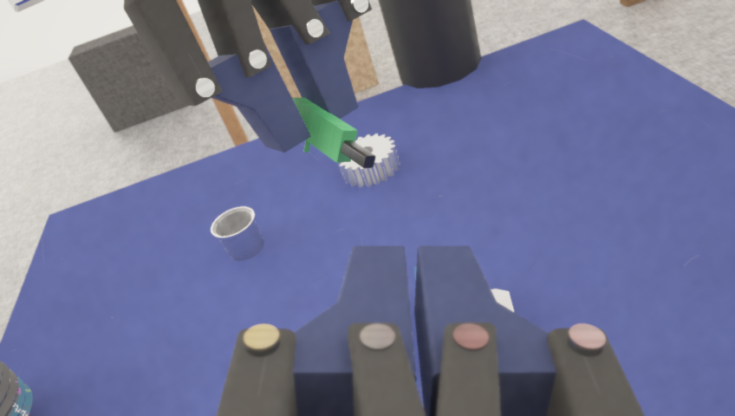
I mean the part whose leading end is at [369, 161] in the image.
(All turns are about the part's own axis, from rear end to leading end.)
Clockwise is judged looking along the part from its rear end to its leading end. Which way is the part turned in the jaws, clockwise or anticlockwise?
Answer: Anticlockwise

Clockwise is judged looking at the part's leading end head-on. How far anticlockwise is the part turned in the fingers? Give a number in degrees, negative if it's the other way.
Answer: -30

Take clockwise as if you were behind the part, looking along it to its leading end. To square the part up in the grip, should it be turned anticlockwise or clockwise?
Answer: Clockwise
